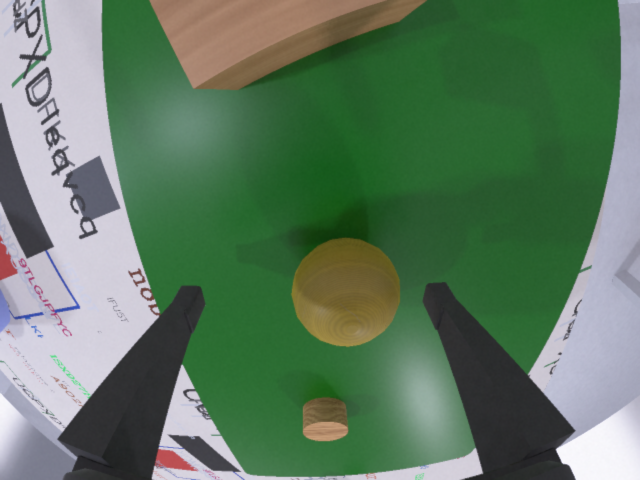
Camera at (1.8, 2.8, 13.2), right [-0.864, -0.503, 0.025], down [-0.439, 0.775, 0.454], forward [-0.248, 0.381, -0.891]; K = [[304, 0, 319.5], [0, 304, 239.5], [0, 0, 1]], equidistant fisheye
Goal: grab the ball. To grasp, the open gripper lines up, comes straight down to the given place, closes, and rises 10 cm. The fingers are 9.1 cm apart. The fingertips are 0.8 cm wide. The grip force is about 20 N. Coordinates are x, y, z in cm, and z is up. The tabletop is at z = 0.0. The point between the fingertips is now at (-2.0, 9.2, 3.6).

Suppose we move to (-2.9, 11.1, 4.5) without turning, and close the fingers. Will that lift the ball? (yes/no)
no

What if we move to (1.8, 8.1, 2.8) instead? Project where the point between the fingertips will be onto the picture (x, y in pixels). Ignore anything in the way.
(243, 223)

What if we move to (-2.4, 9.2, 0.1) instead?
(321, 257)

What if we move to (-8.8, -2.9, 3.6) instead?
(592, 143)
